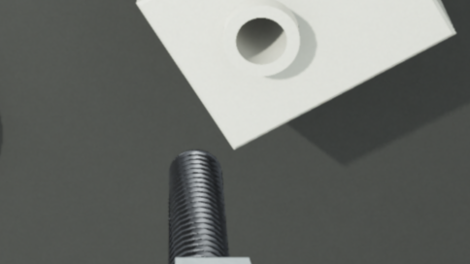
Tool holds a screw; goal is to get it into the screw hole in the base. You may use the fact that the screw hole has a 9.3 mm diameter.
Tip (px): (195, 172)
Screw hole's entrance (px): (261, 41)
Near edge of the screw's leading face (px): (195, 148)
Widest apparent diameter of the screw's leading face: 52 px
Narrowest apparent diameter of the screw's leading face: 46 px
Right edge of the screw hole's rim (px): (287, 41)
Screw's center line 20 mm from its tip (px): (198, 246)
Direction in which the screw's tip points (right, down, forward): [0.03, -0.35, 0.94]
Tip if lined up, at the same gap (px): (266, 160)
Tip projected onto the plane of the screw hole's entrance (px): (204, 51)

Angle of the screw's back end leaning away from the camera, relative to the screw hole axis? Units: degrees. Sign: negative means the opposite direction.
0

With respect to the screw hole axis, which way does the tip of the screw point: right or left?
Left

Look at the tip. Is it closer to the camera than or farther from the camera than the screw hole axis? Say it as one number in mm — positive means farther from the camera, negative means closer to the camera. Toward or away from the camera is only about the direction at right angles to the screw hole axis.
2.3

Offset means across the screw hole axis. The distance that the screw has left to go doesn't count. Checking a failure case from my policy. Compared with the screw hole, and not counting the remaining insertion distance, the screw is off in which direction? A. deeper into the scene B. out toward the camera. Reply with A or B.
A
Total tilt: 3 degrees
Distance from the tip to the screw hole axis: 10.5 mm
